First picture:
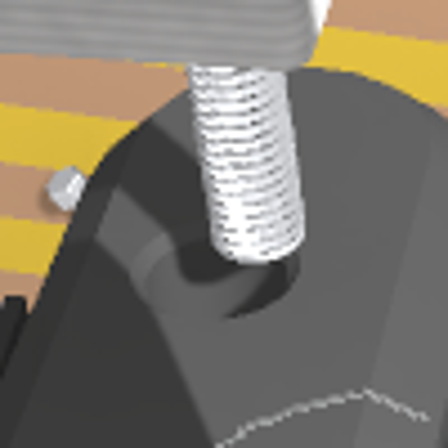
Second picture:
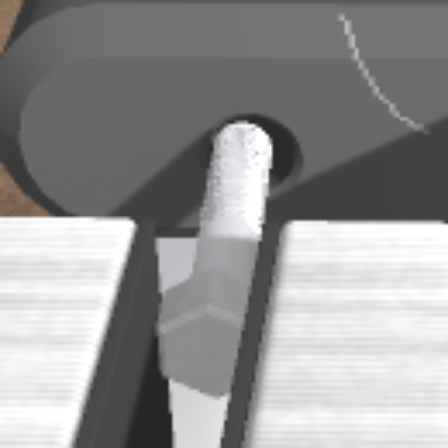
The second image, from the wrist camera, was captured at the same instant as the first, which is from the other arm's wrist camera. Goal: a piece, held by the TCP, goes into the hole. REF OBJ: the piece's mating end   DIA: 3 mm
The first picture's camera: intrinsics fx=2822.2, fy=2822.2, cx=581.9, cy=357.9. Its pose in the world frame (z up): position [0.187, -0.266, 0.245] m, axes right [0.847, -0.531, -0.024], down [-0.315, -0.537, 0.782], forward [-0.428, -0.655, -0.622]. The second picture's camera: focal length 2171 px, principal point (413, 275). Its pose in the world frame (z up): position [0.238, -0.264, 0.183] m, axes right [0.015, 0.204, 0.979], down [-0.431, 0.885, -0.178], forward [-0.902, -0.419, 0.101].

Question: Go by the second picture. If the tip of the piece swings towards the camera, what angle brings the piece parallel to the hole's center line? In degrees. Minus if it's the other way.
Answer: -2
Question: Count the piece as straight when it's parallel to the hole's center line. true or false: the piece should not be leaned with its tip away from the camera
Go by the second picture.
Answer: false
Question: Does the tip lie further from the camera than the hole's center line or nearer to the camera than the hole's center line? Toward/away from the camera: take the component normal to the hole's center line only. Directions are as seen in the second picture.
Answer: nearer
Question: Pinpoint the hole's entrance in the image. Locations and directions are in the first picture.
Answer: (215, 268)
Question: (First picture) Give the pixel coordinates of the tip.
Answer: (259, 236)
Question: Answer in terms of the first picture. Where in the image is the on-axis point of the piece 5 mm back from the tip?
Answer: (240, 105)
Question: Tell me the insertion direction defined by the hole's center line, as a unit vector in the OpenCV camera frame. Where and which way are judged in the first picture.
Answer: [0.01, 0.78, 0.63]
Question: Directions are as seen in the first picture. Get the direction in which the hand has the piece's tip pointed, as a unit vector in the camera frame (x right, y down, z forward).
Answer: [0.05, 0.77, 0.64]
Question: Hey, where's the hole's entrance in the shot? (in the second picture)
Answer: (250, 158)
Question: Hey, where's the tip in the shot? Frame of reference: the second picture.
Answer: (243, 146)
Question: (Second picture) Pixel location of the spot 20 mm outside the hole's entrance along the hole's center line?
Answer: (206, 394)
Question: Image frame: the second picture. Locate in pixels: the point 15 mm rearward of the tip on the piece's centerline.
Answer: (215, 326)
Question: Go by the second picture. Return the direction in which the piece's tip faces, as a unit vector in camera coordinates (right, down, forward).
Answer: [0.02, -0.59, 0.81]
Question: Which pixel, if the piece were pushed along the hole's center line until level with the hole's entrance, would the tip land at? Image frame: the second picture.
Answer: (245, 133)
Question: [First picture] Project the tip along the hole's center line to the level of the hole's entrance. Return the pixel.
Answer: (262, 268)
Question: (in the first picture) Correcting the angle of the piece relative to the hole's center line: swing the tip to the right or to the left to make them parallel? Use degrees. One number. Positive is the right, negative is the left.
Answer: -2
